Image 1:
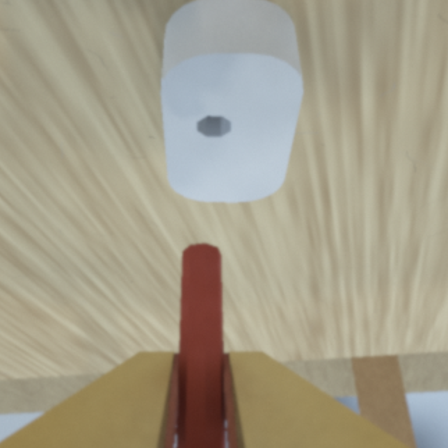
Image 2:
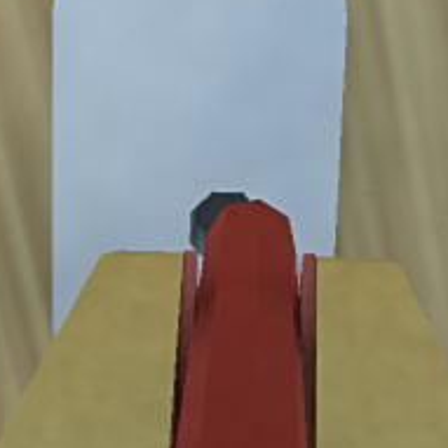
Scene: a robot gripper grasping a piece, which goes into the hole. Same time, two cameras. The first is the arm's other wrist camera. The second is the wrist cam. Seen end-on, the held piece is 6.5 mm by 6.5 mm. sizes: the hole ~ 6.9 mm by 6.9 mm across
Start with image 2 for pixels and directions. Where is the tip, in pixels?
(251, 242)

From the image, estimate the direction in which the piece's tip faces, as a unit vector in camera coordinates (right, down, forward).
[0.07, -0.37, 0.93]

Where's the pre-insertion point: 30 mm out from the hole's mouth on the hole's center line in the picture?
(217, 300)

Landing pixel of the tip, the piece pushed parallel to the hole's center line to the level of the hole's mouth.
(252, 191)

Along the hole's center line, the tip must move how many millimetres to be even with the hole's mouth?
25.4 mm

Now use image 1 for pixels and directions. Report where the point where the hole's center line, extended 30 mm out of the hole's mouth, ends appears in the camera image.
(215, 269)

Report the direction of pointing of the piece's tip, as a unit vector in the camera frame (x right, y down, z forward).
[0.00, -0.71, 0.70]

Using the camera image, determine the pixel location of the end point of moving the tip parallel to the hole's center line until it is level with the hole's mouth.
(202, 137)

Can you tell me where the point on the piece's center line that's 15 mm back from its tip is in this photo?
(201, 338)

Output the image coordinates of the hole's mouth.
(214, 126)

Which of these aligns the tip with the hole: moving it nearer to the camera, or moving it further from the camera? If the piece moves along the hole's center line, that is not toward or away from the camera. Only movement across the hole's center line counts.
Nearer

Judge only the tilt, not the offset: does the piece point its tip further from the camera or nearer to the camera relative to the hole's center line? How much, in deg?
5° further

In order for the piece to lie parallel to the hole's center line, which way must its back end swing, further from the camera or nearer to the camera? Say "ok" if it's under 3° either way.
Further

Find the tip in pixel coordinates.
(201, 253)

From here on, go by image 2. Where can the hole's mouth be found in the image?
(226, 228)
